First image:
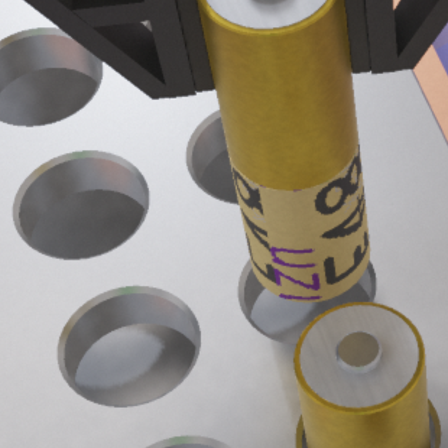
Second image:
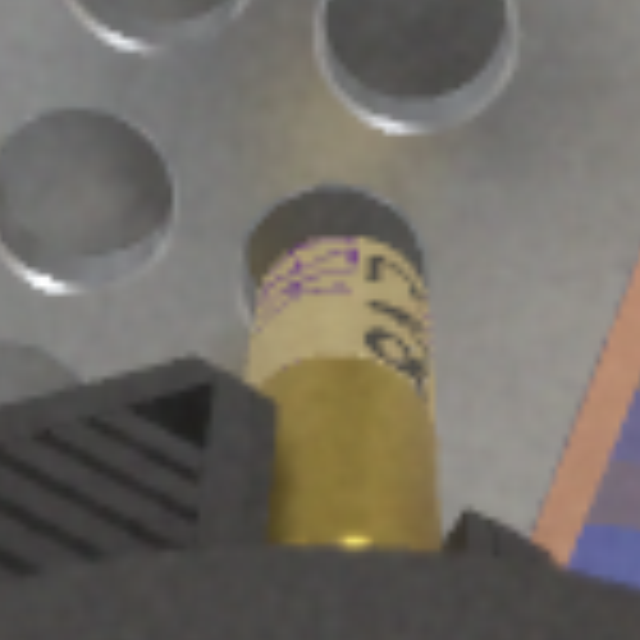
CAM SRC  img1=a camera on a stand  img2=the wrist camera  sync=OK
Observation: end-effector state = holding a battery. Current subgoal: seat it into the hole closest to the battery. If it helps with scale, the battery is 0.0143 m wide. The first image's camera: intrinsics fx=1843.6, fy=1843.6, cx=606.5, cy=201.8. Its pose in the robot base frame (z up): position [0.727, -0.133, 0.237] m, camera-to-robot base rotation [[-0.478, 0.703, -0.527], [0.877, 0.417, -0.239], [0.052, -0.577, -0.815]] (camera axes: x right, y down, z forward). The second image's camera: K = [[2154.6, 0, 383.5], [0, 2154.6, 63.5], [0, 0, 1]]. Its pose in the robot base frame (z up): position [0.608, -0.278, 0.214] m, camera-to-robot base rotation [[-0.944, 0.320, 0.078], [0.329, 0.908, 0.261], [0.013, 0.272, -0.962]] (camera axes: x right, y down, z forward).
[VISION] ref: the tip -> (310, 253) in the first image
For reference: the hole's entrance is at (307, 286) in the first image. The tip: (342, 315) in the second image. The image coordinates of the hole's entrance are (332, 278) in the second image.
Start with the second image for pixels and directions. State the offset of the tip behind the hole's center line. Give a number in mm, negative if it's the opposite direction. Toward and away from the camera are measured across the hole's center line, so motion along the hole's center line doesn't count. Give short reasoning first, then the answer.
The second image: tip at (342, 315), hole at (332, 278)
The first image: tip at (310, 253), hole at (307, 286)
Let g be the gap along the axis, d the offset away from the second image's camera, and s the offset to the right in the second image
s ≈ 0.9 mm
In the second image it looks 3.0 mm out along the axis: 0.37 g + 0.93 d - 0.01 s = 3.0
In the first image it looks 3.9 mm out along the axis: 0.55 g - 0.74 d + 0.4 s = 3.9
Solving: g = 7.0 mm, d = 0.4 mm
So: 0.4
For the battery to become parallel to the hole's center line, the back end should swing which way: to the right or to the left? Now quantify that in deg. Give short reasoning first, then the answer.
Tip at (342, 315)
30 mm back along its center line: (334, 488)
If it were straight, that would be at (340, 484)
The difference has a component of 5.5 px to the left
At about 14.68 px/mm, that's 5.5 / 14.68 = 0.4 mm
Its back end leans asin(0.4 / 30) = 1° that way, so its tip points to the right
So: right, 1°
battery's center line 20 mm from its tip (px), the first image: (295, 156)
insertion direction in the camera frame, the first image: [-0.05, 0.58, 0.82]
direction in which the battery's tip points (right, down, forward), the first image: [-0.05, 0.56, 0.82]
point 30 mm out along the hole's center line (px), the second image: (328, 433)
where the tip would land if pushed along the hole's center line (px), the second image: (343, 283)
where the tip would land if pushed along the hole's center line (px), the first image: (315, 285)
